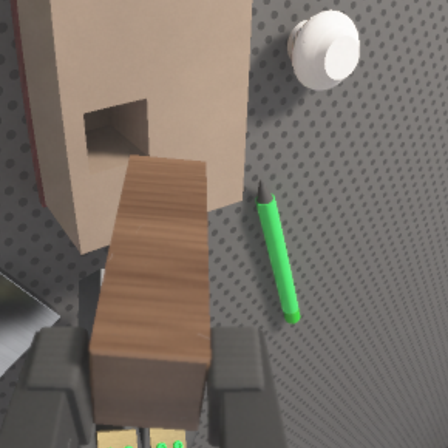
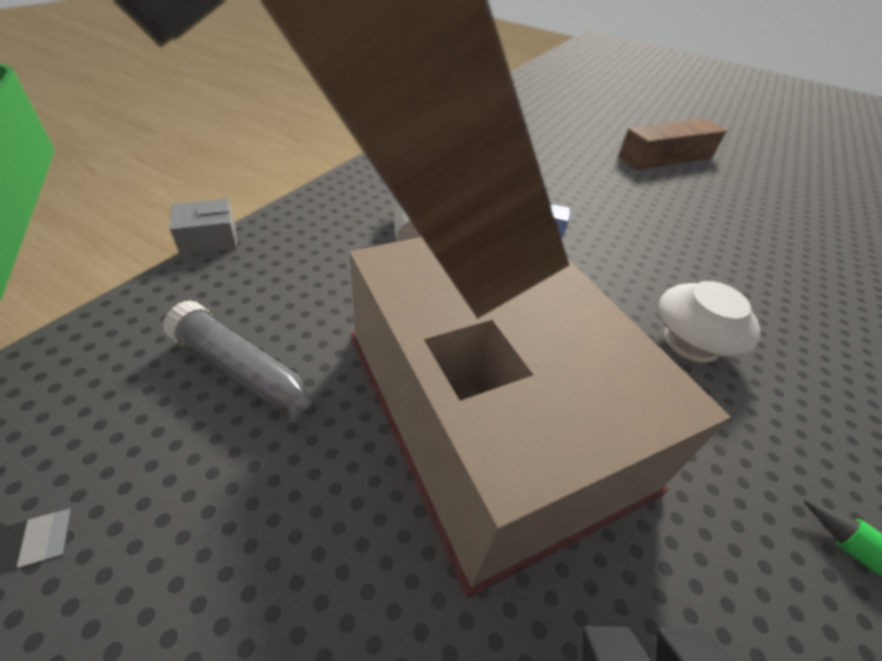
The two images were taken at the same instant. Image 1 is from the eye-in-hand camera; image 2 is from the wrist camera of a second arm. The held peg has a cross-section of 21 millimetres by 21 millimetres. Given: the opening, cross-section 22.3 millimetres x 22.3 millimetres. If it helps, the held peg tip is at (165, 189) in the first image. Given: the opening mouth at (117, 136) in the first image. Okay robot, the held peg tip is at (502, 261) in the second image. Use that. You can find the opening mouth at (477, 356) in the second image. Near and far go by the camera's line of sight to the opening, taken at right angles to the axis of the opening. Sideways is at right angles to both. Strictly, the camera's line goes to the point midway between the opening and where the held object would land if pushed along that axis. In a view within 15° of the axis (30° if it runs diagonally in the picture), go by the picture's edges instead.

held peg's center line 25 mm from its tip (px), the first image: (160, 239)
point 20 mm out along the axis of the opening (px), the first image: (145, 160)
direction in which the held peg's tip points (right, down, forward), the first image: [-0.02, -0.65, 0.76]
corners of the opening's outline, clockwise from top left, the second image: (423, 339), (492, 319), (534, 375), (459, 401)
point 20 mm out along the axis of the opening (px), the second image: (489, 302)
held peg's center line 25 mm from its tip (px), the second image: (459, 175)
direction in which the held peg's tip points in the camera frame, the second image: [0.40, 0.49, 0.77]
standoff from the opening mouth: 0.0348 m
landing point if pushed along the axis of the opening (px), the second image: (478, 364)
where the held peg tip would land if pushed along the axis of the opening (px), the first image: (115, 144)

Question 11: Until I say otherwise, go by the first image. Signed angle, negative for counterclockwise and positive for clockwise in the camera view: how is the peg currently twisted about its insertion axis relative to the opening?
6°

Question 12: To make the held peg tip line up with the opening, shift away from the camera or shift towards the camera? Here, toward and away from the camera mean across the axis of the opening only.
towards

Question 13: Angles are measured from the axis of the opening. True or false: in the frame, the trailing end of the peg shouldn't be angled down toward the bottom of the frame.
True

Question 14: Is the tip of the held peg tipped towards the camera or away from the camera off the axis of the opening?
away

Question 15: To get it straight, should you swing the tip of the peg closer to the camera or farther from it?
closer

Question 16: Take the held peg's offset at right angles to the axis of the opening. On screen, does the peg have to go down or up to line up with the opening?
Up

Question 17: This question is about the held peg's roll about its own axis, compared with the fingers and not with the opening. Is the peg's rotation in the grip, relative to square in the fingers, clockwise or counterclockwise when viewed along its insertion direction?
Clockwise

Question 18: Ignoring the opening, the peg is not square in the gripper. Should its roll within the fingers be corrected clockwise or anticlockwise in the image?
Anticlockwise

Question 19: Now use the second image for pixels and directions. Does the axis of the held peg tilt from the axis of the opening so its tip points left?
no
